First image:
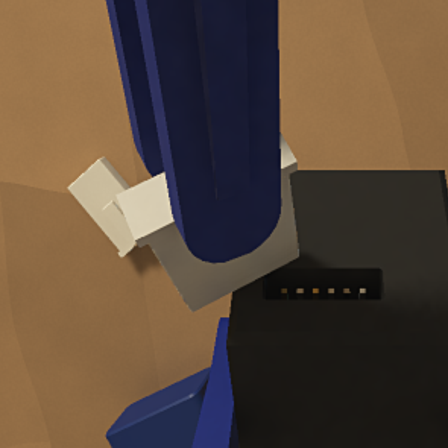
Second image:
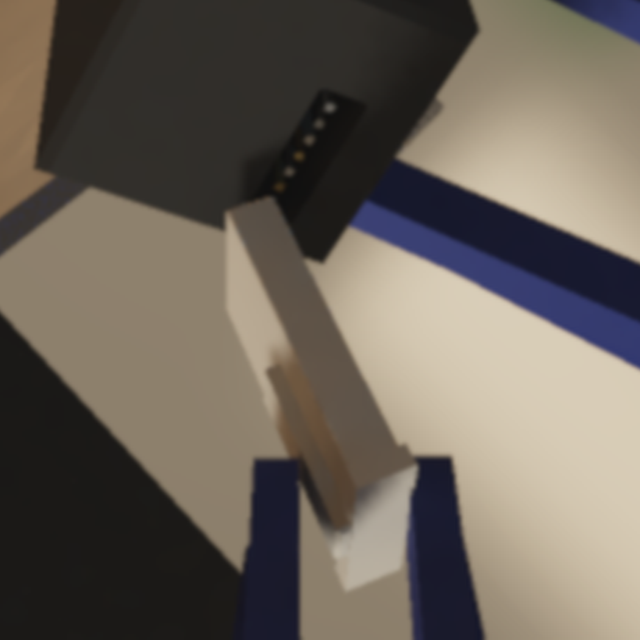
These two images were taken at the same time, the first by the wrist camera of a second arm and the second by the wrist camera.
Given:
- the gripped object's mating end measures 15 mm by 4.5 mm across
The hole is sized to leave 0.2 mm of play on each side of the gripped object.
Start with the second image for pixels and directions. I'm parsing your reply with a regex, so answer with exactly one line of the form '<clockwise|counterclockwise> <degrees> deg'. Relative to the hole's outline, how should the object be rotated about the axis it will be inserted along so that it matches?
clockwise 28 deg
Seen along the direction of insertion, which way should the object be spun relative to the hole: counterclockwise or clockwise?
It should be spun clockwise.
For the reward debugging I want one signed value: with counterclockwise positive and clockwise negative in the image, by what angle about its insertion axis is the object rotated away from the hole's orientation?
28°
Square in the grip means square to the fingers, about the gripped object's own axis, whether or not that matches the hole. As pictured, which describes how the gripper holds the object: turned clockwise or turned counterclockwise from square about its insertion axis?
It's held turned clockwise from square.
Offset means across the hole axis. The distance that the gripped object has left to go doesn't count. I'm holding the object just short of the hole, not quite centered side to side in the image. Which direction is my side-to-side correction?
Rightward.
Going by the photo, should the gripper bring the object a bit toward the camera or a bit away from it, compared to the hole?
A bit toward the camera, 8.7 mm.
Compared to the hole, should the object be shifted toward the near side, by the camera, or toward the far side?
Toward the near side, 8.7 mm.
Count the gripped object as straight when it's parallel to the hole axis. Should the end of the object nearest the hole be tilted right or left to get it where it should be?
right
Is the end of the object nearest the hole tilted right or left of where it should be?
left
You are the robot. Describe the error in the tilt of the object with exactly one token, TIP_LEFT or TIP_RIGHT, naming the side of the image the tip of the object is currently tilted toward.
TIP_LEFT
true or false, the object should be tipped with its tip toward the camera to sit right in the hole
false
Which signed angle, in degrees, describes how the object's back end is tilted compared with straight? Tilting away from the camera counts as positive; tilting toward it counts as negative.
+12°
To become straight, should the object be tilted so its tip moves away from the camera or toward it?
It should be tilted so its tip moves away from the camera.
